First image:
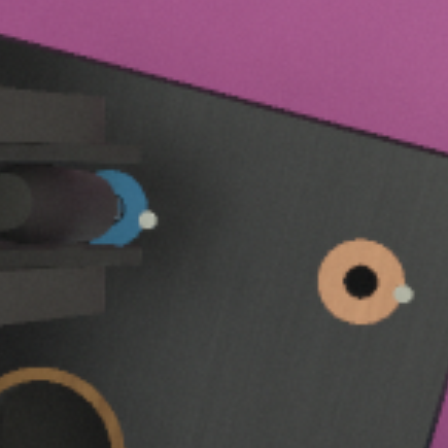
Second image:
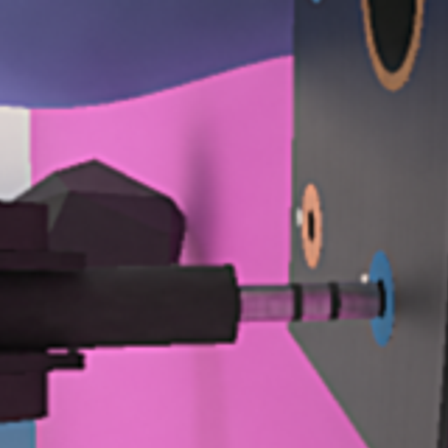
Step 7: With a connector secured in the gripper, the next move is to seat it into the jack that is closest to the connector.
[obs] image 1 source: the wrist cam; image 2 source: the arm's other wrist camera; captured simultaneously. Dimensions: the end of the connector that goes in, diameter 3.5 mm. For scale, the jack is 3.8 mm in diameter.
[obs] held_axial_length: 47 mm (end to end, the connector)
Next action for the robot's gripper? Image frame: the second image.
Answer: It's lined up and straight, so slide it straight in.

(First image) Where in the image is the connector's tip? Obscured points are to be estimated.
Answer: [108, 207]

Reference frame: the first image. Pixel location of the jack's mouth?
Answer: [109, 208]

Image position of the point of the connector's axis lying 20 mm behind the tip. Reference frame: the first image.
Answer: [71, 205]

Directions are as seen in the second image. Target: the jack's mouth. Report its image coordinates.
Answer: [381, 298]

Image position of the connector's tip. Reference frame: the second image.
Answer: [380, 299]

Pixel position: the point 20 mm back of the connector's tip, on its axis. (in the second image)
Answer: [168, 305]

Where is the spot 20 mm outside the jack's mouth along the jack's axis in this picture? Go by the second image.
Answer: [169, 304]

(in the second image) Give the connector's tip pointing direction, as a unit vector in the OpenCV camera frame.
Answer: [1.00, -0.03, 0.00]

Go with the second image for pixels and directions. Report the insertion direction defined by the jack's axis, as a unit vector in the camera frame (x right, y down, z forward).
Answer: [1.00, -0.03, 0.01]

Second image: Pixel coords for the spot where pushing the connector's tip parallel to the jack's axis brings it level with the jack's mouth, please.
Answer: [381, 299]

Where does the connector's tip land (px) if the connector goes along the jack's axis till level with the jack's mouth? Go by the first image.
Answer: [108, 208]

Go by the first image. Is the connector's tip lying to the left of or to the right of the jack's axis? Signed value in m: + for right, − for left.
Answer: 0.000
